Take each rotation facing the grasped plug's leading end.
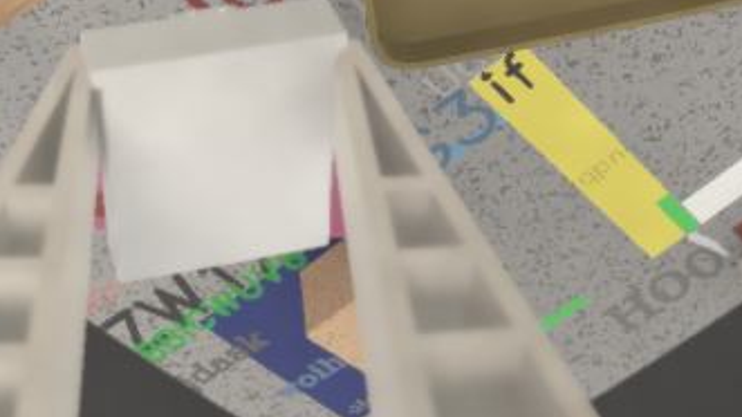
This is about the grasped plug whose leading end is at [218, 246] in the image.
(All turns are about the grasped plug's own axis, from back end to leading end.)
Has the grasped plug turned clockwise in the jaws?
Yes
